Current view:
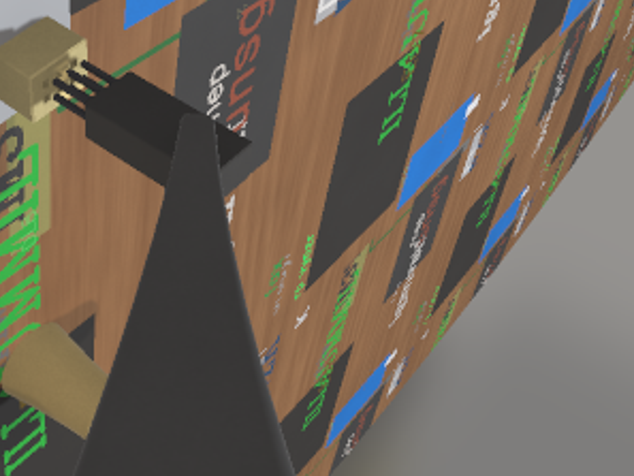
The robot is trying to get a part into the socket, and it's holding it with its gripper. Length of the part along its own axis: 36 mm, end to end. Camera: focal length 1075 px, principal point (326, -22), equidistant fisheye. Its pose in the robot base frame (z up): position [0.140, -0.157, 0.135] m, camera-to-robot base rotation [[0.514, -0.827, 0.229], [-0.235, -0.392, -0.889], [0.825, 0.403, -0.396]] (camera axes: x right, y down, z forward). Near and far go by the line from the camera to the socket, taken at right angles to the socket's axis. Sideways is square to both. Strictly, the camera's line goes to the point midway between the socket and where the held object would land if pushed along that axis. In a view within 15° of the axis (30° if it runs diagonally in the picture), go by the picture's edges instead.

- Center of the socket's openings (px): (60, 81)
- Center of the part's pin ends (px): (68, 79)
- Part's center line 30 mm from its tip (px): (199, 159)
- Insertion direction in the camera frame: [-0.83, -0.40, 0.40]
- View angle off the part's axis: 57 degrees
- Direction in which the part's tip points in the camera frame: [-0.83, -0.40, 0.40]
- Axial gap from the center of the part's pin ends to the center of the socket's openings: 0.15 cm
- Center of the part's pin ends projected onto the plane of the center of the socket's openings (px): (63, 75)
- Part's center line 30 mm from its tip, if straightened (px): (199, 160)
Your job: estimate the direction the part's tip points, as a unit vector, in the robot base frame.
[0.00, 0.00, -1.00]
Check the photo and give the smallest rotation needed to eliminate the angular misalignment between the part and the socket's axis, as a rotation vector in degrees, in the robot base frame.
[0, 0, 0]
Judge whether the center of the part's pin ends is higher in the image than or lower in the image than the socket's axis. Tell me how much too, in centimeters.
Higher, 0.11 cm
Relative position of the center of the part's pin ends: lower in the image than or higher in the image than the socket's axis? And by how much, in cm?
Higher, 0.11 cm
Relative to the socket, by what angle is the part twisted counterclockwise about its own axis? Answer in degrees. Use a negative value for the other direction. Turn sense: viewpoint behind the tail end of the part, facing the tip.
-3
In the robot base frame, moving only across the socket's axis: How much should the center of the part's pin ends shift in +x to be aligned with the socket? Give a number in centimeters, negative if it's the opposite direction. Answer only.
-0.11
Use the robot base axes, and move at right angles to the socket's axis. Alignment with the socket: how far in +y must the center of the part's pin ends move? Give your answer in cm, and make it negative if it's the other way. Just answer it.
-0.05
